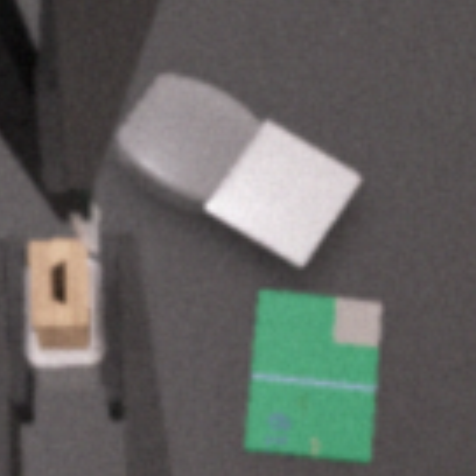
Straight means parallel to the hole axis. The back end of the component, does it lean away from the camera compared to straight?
Yes

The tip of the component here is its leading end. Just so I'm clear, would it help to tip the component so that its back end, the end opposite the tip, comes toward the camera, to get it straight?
Yes

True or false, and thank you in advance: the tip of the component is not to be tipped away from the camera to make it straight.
False

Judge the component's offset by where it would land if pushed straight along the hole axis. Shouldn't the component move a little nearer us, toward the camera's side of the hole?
Yes

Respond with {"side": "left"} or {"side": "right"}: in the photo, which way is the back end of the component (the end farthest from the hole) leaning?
{"side": "left"}

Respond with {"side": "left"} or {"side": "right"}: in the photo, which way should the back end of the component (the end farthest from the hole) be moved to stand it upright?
{"side": "right"}

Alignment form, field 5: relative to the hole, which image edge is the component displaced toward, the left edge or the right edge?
Right edge

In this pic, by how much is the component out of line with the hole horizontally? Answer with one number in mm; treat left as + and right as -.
-4.5 mm
